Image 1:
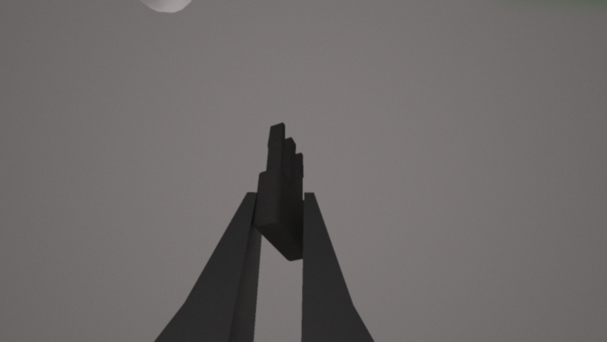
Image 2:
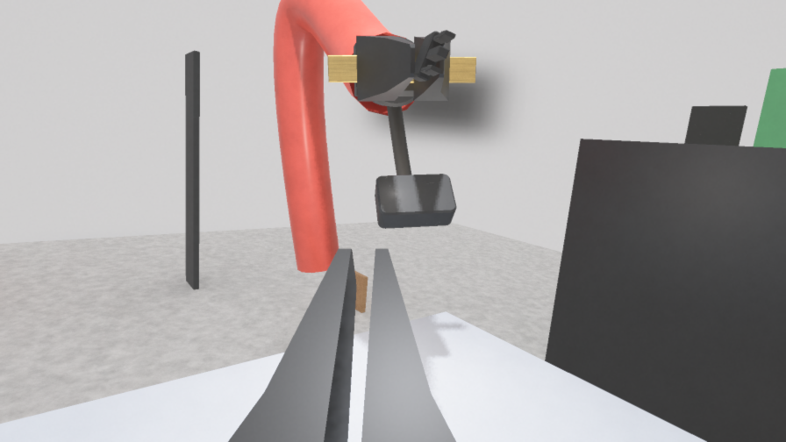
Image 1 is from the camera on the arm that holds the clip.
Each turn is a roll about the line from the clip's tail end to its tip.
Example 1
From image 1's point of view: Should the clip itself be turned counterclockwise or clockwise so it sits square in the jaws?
clockwise
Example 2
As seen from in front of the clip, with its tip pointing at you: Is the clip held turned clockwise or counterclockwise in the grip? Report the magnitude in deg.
clockwise, 22°
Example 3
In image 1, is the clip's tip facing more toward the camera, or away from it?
away
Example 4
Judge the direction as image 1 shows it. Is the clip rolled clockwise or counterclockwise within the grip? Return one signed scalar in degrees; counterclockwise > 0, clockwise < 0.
22
